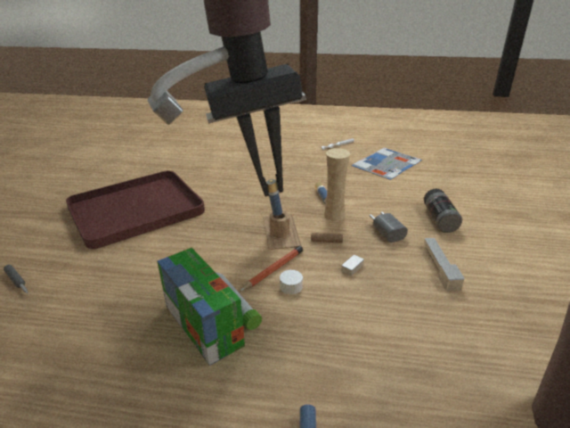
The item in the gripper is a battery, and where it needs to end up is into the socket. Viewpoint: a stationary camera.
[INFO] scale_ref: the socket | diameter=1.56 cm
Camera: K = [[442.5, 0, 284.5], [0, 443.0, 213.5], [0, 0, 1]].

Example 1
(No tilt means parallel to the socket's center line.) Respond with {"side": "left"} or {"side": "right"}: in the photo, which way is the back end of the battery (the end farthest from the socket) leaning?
{"side": "left"}
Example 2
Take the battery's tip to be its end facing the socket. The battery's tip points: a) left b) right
b
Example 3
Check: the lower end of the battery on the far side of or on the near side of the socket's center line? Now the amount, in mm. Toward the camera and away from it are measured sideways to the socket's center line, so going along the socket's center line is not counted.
Can't tell exactly from this view: somewhere between 3.0 mm to the near side and 8.0 mm to the far side. A closer look or another angle would help.
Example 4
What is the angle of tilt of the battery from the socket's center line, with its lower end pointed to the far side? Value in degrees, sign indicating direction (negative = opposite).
2
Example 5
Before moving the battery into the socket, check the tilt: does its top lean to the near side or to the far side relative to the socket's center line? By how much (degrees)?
near side, 2°
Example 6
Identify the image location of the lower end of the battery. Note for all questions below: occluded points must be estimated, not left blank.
[277, 212]
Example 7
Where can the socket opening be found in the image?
[279, 215]
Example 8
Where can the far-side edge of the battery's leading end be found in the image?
[277, 209]
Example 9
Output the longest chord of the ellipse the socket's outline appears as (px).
11 px
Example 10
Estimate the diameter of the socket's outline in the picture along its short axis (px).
6 px
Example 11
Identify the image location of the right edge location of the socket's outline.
[285, 215]
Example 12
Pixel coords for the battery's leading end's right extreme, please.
[282, 211]
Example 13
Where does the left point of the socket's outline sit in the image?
[273, 215]
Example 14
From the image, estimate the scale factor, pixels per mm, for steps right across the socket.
0.7
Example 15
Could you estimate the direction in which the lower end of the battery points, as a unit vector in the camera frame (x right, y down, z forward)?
[0.16, 0.82, 0.55]
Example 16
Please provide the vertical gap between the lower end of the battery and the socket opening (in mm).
2.3 mm
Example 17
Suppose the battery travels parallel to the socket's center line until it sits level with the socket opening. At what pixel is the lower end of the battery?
[277, 214]
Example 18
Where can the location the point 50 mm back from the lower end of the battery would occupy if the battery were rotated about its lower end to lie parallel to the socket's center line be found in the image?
[276, 180]
